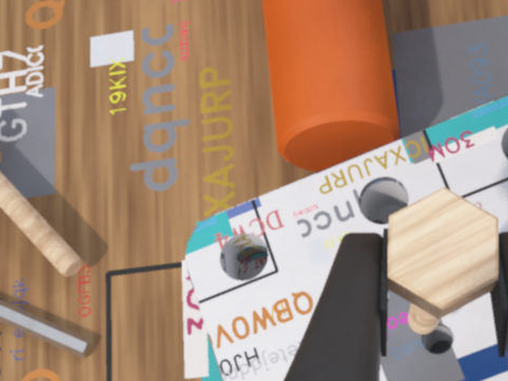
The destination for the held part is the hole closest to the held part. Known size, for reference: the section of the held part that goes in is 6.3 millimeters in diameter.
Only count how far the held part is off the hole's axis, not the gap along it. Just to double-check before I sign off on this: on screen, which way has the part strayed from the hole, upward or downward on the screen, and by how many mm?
Upward, 2 mm
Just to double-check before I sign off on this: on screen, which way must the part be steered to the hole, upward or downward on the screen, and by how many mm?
Downward, 2 mm
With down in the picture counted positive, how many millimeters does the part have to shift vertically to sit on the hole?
2 mm
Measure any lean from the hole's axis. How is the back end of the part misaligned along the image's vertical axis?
Tilted down
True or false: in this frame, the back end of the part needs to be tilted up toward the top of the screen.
True
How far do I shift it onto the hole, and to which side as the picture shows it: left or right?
2 mm to the right
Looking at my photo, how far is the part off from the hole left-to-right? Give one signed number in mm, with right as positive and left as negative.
-2 mm
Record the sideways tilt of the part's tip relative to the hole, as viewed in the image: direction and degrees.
Left, 8.3°
